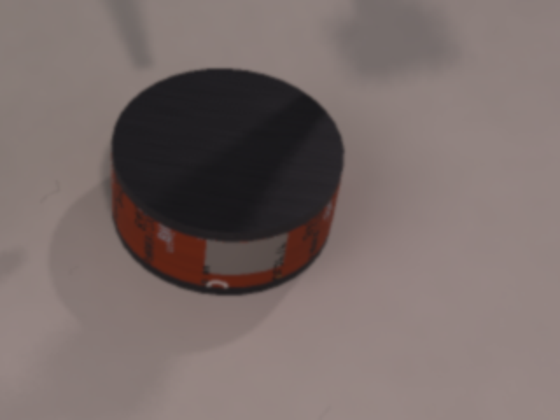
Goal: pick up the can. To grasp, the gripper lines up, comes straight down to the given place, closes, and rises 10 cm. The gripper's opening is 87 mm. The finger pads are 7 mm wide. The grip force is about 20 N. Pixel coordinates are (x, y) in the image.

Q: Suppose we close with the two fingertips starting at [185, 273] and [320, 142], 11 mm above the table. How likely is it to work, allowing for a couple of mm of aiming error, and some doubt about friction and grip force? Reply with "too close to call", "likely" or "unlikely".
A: too close to call
